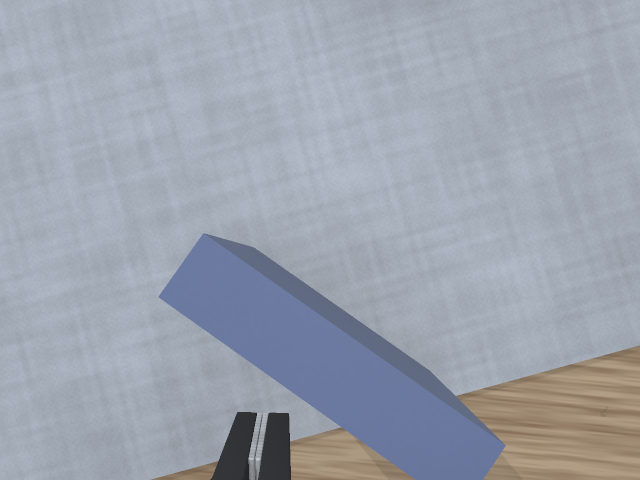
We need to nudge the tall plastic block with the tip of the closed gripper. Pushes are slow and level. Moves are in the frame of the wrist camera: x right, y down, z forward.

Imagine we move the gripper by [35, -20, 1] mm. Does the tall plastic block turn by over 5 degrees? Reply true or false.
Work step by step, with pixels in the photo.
The push goes from [263, 444] to [394, 368].
In the photo, it goes mostly right.
The center of mass is at [329, 343]. Projected to the push's height, it's at [328, 333].
The push's line passes below the center of mass.
Pushing right, below the center of mass, turns it counterclockwise.
Answer: true
